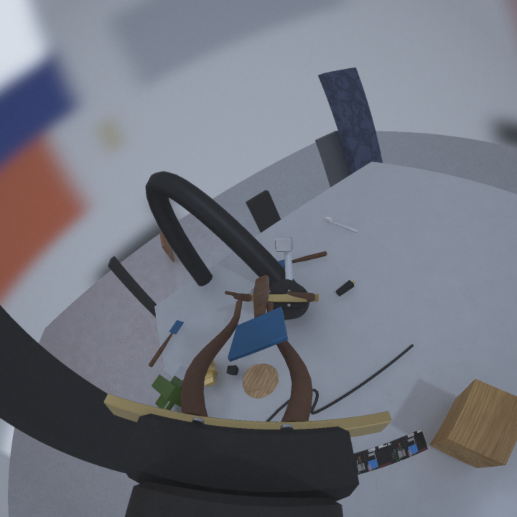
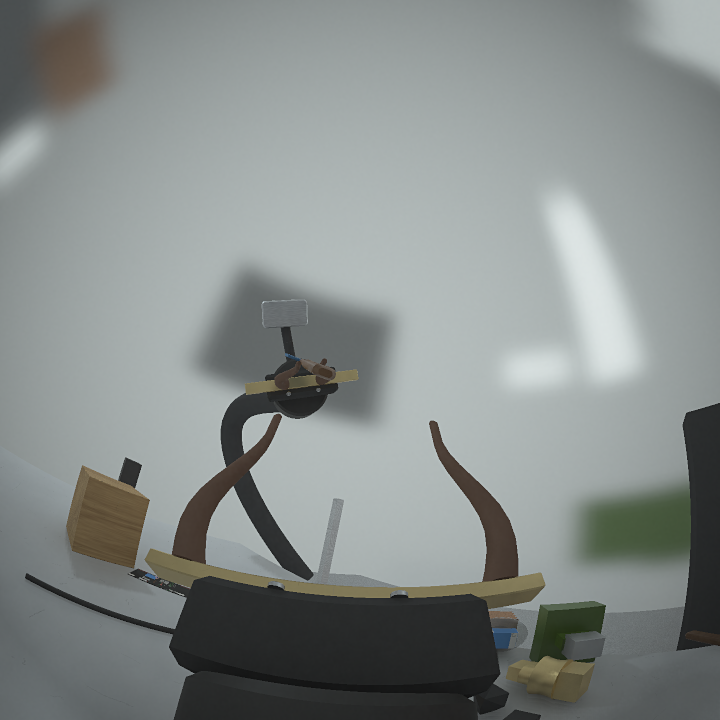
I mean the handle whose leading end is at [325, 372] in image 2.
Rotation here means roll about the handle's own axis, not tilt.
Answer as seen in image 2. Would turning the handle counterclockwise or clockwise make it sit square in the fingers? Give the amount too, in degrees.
counterclockwise, 27°
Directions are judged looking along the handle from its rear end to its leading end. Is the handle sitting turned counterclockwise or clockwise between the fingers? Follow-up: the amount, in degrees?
counterclockwise, 27°
